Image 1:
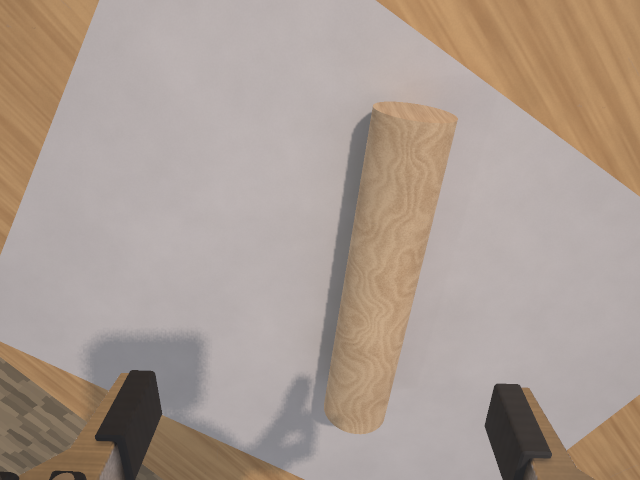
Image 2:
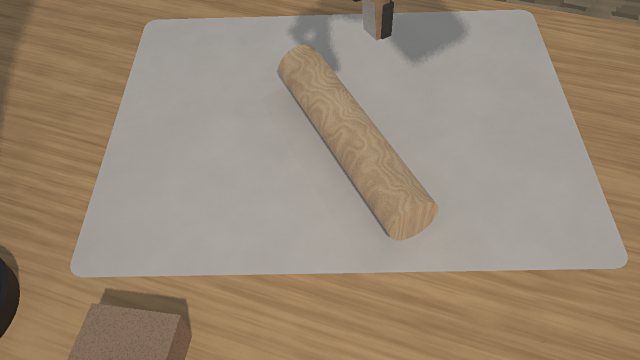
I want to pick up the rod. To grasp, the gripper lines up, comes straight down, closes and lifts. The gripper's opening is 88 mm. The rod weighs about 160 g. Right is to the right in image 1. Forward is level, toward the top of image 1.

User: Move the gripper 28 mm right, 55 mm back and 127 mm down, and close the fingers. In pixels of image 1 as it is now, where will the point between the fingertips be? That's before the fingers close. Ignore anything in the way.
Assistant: (379, 302)

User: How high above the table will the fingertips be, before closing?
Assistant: 36 mm

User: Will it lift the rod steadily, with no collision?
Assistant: No.
